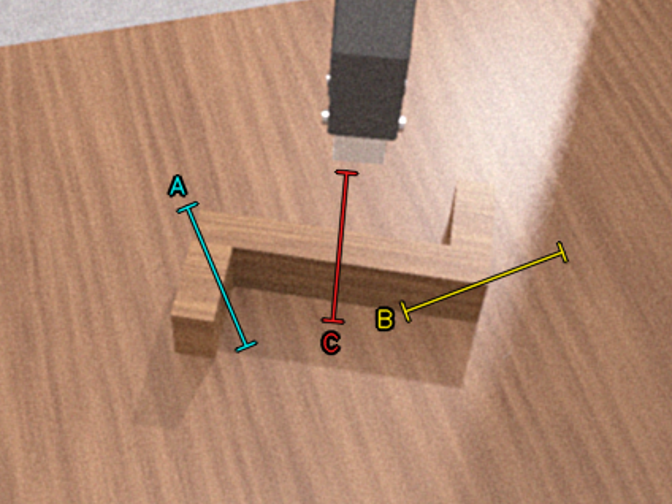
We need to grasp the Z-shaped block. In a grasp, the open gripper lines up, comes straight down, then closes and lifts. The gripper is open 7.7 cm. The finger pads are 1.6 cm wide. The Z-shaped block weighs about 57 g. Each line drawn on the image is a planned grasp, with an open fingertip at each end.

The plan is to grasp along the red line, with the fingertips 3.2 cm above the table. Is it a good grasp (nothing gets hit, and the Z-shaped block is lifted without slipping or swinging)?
No.
